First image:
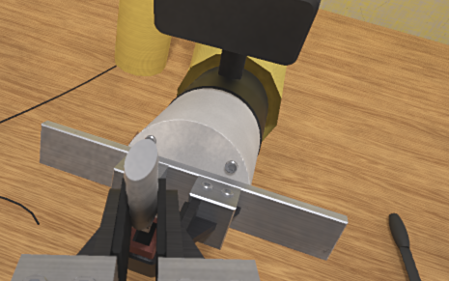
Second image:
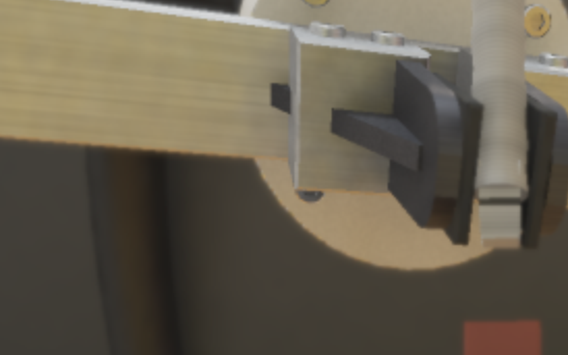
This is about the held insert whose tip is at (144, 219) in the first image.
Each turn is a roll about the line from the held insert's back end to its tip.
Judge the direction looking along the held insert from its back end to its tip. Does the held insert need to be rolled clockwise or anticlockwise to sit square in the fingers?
Anticlockwise
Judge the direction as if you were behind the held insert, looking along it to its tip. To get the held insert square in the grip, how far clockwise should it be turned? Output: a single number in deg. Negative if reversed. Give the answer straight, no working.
-18
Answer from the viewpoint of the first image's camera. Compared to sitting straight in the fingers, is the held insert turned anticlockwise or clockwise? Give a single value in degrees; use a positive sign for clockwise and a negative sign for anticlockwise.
18
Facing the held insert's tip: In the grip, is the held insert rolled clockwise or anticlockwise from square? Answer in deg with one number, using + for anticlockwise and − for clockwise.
18
